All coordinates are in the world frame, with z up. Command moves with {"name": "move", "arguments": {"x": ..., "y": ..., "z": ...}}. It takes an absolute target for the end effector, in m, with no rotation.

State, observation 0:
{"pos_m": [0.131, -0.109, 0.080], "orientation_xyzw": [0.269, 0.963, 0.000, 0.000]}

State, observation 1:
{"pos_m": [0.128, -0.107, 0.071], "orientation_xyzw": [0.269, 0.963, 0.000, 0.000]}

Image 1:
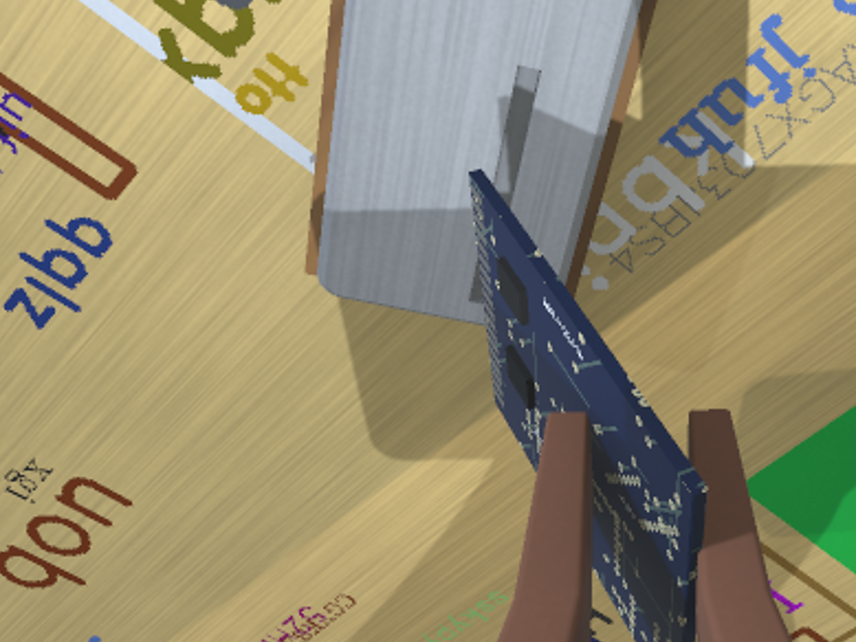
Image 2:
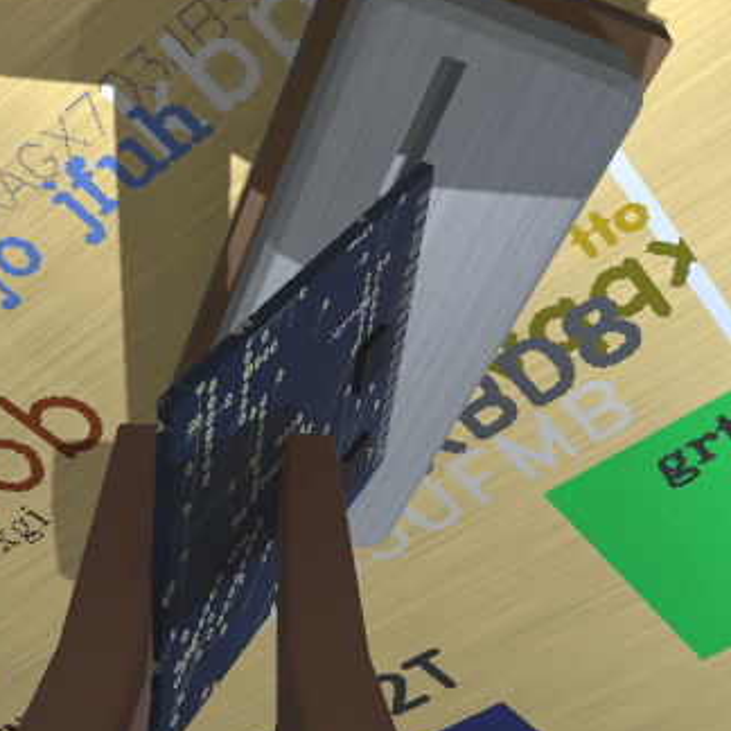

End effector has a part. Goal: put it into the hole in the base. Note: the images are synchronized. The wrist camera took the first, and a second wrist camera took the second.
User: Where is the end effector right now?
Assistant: [0.128, -0.107, 0.071]
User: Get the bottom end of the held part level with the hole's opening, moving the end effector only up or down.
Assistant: {"name": "move", "arguments": {"x": 0.128, "y": -0.107, "z": 0.045}}
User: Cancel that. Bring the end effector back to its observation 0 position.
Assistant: {"name": "move", "arguments": {"x": 0.131, "y": -0.109, "z": 0.080}}
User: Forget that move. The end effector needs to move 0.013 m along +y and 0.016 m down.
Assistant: {"name": "move", "arguments": {"x": 0.128, "y": -0.094, "z": 0.055}}
